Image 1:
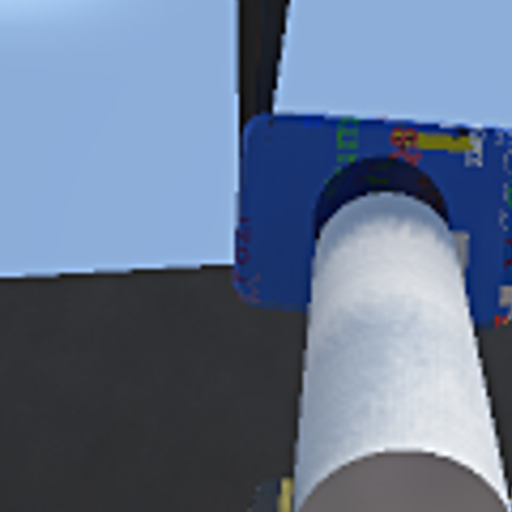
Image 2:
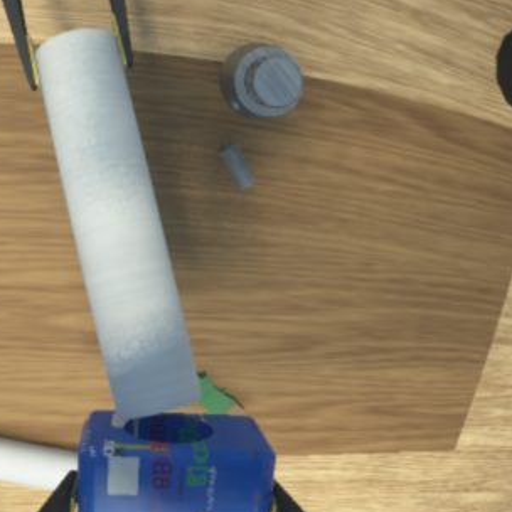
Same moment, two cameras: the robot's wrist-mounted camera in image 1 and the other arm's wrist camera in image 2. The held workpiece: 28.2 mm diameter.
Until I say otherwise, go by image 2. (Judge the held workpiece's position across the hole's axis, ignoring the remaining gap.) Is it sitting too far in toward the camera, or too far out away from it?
Too far out away from it
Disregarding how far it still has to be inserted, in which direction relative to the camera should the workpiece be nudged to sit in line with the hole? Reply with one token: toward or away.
toward
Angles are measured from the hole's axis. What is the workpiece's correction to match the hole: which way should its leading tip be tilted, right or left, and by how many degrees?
Left, 17 degrees
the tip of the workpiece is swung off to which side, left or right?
right
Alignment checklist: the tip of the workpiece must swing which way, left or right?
left
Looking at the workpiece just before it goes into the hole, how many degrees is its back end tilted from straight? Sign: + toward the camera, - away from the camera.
-10°
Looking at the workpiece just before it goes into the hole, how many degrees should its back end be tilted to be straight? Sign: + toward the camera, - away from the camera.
+10°
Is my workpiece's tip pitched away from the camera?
No.
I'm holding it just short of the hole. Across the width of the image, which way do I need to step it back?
To the right.
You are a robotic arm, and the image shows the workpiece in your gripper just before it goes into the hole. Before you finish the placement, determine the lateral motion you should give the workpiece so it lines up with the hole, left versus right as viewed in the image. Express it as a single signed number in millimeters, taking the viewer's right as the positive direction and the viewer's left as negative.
+3.1 mm
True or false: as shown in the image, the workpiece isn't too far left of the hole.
False
